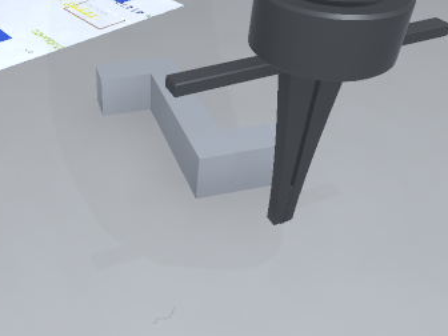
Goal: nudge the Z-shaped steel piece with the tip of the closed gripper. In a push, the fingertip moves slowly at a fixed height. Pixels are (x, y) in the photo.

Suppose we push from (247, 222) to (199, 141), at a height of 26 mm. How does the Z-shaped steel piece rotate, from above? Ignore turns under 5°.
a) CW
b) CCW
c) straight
c
